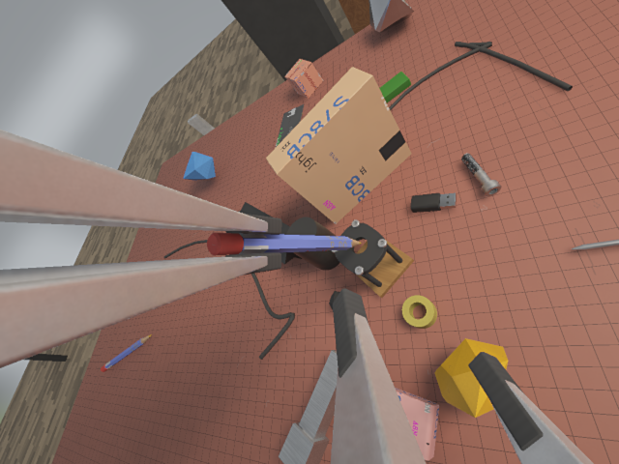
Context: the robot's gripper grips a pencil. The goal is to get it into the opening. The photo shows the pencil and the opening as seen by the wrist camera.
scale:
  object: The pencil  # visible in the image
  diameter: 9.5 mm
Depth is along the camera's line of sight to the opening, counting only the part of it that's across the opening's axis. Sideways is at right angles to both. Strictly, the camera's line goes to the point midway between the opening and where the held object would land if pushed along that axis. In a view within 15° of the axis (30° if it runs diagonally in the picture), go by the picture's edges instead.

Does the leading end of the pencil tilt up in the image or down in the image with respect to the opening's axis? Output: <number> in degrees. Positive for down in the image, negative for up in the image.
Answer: -18
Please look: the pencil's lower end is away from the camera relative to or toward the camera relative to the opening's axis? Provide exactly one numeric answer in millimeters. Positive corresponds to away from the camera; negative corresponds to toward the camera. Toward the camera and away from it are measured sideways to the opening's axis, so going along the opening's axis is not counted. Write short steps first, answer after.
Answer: Leading end at (360, 243), opening at (359, 245)
Gap along the axis ≈ 2.2 mm
Pushed straight in, it lands at (362, 244)
Its miss has a component of 1.5 px toward the camera
Scale that way ≈ 1.05 px/mm
Offset = 1.5 / 1.05 = 1.4 mm
Answer: -1.4
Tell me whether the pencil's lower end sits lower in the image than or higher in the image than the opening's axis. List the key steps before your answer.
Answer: Leading end at (360, 243), opening at (359, 245)
Gap along the axis ≈ 2.2 mm
Pushed straight in, it lands at (362, 244)
Its miss has a component of 2.7 px up in the image
Scale that way ≈ 1.26 px/mm
Offset = 2.7 / 1.26 = 2.1 mm
Answer: higher
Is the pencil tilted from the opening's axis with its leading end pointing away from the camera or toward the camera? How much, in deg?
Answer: 13 degrees away
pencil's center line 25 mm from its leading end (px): (344, 243)
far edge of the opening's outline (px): (353, 240)
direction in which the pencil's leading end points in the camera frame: [0.61, 0.03, 0.79]
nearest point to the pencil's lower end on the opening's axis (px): (358, 244)
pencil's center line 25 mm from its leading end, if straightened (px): (346, 230)
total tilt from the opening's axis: 22 degrees
